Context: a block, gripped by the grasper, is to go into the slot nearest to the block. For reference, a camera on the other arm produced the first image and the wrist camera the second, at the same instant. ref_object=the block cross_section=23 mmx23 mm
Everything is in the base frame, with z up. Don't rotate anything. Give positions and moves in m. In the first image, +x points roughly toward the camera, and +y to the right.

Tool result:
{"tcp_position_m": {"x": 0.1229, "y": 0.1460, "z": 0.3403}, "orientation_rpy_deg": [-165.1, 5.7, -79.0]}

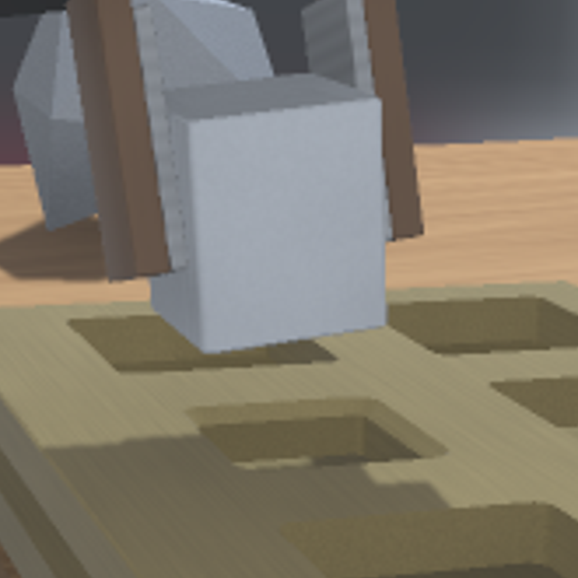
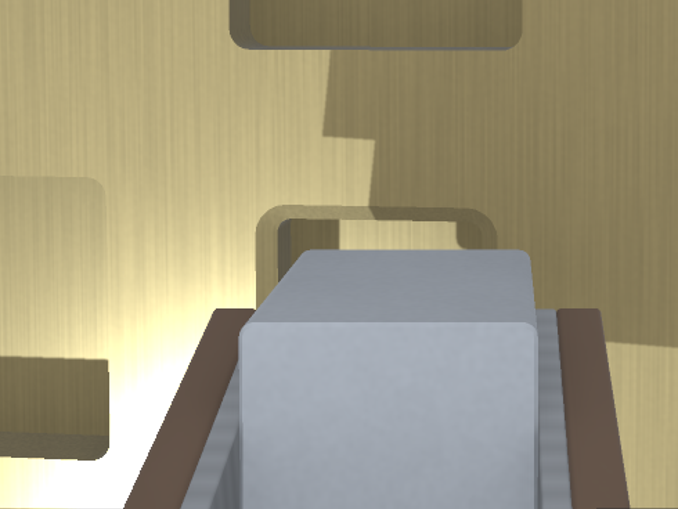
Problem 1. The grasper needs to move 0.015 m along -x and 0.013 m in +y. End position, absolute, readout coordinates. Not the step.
{"x": 0.1079, "y": 0.1590, "z": 0.3403}
